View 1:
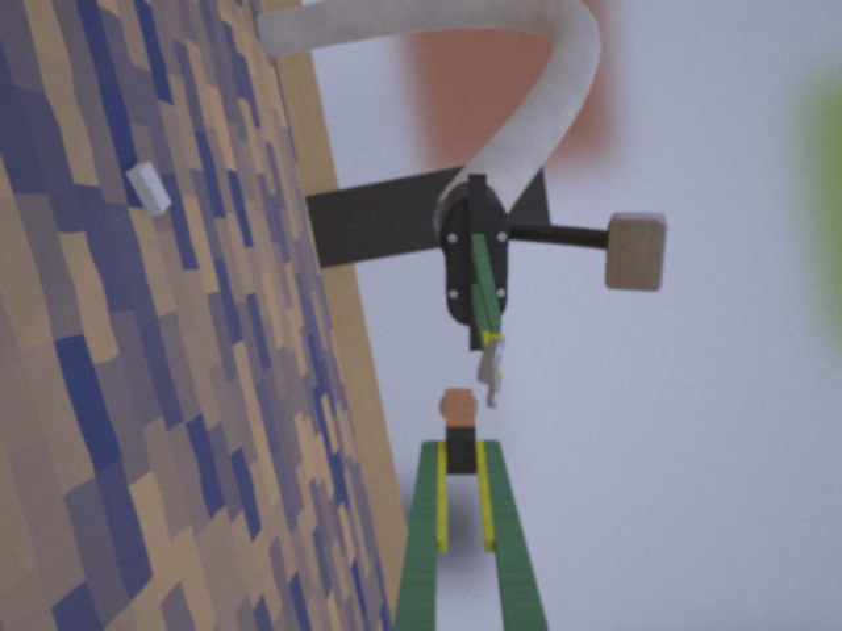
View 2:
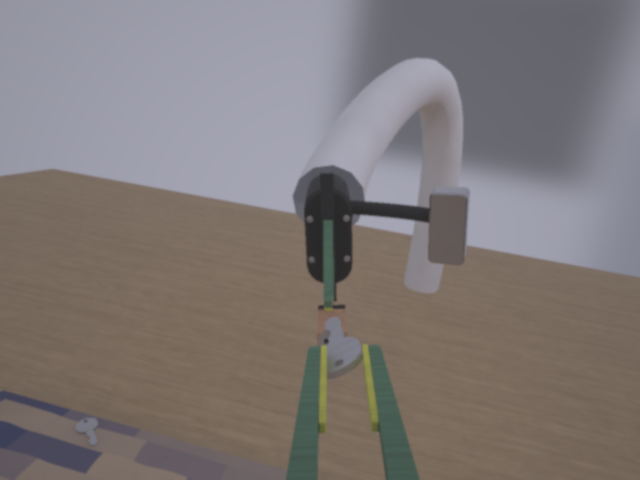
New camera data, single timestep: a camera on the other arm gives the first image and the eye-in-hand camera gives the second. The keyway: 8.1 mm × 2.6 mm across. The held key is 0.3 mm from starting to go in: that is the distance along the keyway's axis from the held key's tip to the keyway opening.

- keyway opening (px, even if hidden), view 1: [458, 406]
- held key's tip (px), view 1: [493, 405]
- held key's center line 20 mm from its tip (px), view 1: [491, 373]
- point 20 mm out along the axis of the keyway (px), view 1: [457, 378]
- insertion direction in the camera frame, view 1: [-0.01, 0.37, -0.93]
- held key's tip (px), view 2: [331, 319]
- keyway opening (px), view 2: [332, 340]
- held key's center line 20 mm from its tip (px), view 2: [335, 342]
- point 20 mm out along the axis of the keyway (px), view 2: [332, 367]
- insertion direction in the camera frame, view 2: [0.00, -0.34, 0.94]
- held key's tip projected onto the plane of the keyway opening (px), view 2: [331, 319]
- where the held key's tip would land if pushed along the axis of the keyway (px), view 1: [493, 406]
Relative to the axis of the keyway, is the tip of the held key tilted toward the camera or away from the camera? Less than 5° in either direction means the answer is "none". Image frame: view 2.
none
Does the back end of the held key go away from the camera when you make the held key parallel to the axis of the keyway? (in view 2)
yes
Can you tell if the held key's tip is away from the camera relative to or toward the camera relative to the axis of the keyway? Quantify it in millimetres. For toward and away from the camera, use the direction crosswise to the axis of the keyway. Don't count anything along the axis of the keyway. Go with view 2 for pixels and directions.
11.8 mm toward
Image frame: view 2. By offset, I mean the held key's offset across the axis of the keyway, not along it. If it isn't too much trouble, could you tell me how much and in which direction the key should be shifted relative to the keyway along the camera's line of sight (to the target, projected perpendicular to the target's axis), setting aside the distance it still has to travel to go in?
11.8 mm away from the camera
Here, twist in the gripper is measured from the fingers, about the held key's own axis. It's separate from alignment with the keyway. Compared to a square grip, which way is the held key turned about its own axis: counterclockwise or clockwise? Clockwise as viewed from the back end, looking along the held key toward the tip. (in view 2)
counterclockwise
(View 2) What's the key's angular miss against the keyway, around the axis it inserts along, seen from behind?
23 degrees counterclockwise
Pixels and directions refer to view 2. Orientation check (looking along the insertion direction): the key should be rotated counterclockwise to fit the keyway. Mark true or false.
False
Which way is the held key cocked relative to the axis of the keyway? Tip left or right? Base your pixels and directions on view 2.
left
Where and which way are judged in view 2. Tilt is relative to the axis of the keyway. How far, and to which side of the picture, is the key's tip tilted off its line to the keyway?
5° to the left
